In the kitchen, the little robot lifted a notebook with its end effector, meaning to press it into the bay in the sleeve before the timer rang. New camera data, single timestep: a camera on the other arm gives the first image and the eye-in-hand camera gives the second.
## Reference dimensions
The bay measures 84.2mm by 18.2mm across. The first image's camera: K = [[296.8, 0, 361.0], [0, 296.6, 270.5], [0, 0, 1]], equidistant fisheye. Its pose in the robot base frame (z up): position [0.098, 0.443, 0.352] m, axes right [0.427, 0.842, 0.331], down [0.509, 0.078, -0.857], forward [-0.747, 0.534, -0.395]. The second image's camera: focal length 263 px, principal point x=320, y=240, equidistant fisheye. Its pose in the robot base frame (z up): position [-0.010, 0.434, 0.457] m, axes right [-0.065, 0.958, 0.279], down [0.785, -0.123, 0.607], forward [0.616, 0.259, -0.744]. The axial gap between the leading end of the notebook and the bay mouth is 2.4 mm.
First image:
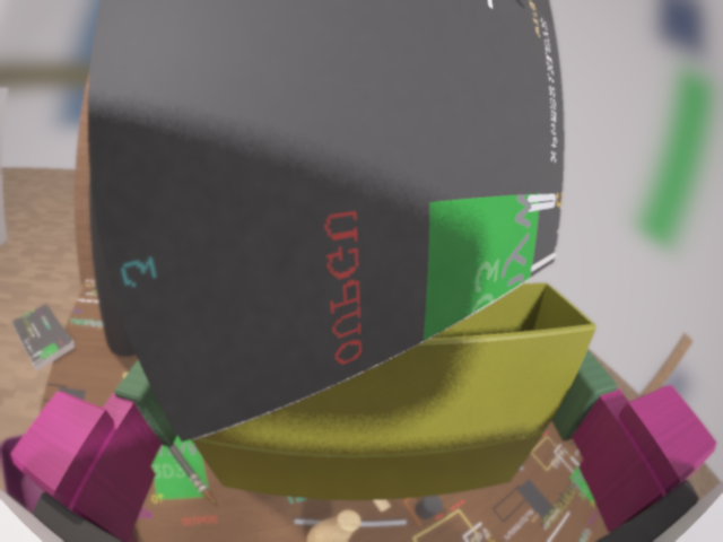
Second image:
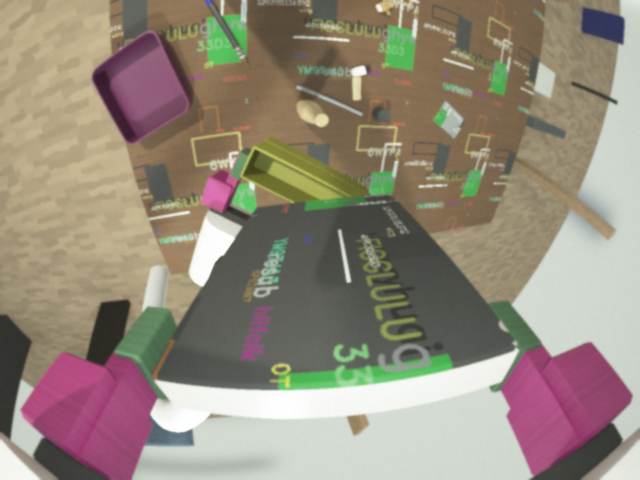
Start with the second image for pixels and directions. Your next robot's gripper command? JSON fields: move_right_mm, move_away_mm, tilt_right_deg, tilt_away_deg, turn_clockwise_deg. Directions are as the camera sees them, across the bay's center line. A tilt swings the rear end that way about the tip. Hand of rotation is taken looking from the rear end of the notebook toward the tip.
{"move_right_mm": -6.8, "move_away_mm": -8.6, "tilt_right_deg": 0, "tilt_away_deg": 3, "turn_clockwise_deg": 35}

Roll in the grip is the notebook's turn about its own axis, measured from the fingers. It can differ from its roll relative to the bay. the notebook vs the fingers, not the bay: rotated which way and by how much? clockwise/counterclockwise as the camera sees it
counterclockwise, 5.5°

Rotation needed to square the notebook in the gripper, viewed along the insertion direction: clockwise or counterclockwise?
Clockwise
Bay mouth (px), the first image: x=371, y=309
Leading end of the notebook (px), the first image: x=434, y=308
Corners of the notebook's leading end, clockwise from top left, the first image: x=176, y=377, x=512, y=255, x=549, y=265, x=188, y=441
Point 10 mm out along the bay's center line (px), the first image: x=372, y=255
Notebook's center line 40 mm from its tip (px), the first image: x=435, y=51
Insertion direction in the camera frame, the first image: [0.00, 0.92, 0.39]
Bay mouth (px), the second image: x=312, y=194
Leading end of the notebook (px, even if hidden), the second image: x=324, y=209
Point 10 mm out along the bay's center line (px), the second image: x=312, y=200
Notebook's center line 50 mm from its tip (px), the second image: x=326, y=247
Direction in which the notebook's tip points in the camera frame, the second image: [0.00, -0.41, 0.91]
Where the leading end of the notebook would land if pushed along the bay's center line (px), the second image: x=324, y=208
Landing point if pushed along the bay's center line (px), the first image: x=432, y=320
